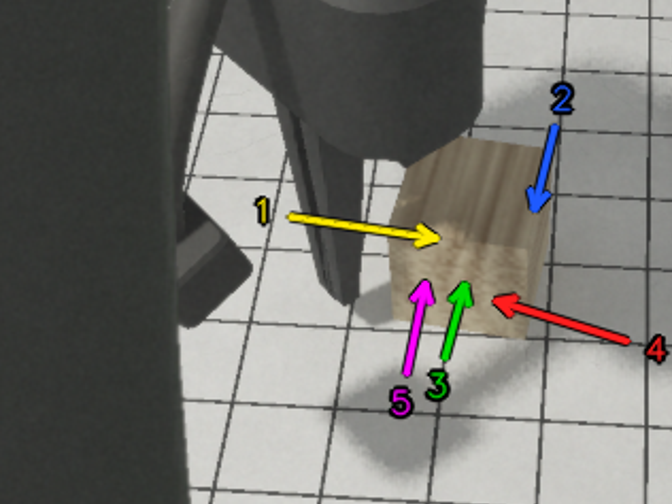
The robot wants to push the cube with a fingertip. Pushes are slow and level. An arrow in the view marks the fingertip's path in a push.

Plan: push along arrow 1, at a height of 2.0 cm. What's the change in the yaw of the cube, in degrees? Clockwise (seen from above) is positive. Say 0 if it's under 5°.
0
